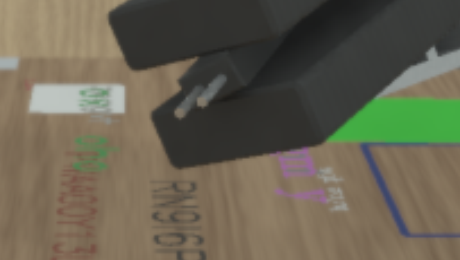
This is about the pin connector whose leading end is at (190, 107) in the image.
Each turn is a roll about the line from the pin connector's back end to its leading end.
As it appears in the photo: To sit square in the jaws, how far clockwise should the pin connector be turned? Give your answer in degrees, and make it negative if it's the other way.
9
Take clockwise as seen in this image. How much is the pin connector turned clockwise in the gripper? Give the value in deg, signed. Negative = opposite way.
-9
